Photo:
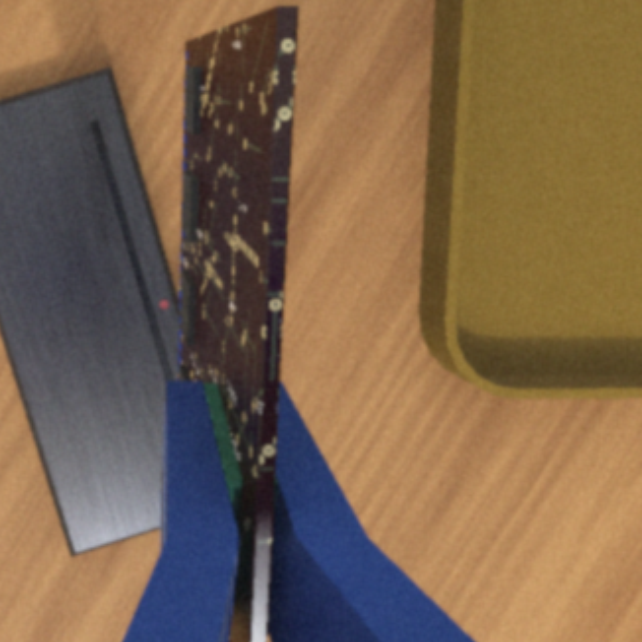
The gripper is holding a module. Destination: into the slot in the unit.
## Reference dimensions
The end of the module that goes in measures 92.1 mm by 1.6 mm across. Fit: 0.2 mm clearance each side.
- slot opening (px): (148, 308)
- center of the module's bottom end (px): (183, 341)
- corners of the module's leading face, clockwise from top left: (184, 57), (195, 57), (182, 588), (172, 588)
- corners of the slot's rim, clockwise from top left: (92, 130), (100, 128), (202, 477), (195, 480)
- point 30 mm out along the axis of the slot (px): (168, 339)
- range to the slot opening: 18.3 cm
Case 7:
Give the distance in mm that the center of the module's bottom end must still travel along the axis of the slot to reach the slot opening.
Unclear from nearly end-on: roughly 49 to 69 mm. A look from the side would settle it.
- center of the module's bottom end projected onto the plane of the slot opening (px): (138, 278)
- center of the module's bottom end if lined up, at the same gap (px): (199, 387)
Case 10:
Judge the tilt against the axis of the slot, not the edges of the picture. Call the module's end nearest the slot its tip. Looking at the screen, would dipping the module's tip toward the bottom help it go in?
Yes
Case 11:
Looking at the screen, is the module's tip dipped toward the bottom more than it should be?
No
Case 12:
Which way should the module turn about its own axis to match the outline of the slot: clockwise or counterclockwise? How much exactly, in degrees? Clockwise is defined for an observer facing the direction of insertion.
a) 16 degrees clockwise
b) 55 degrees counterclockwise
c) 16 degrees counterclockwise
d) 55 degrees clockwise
c
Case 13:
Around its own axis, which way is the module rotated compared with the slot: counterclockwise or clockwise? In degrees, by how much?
clockwise, 16 degrees
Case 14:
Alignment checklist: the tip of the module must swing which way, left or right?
left
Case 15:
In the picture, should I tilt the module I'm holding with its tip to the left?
Yes
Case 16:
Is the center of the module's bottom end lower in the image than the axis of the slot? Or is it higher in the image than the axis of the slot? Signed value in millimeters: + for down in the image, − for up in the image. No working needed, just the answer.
-7.4
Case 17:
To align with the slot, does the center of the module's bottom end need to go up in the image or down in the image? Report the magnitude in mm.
down, 7.4 mm
